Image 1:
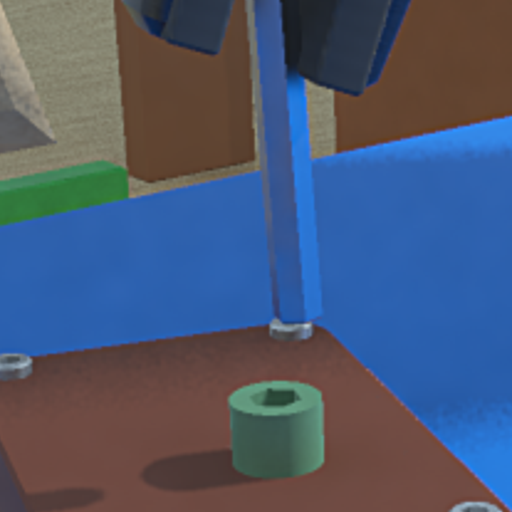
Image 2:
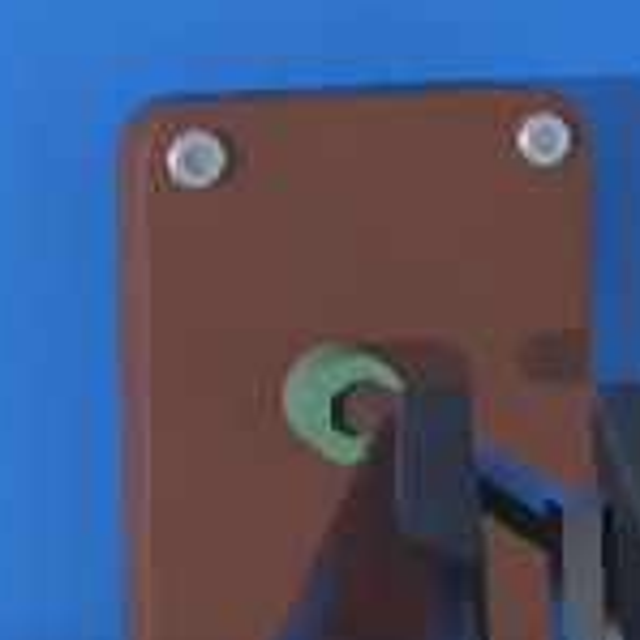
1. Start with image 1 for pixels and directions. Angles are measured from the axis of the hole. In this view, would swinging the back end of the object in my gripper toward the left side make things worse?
Yes
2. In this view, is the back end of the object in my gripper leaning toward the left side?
Yes
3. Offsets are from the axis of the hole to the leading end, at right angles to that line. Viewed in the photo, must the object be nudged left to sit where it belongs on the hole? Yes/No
Yes
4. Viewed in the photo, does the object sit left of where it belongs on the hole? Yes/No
No
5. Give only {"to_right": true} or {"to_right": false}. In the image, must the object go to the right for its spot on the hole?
{"to_right": false}
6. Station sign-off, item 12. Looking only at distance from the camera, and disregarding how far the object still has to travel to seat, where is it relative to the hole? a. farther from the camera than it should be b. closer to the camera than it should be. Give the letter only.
b
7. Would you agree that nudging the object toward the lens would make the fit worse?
Yes
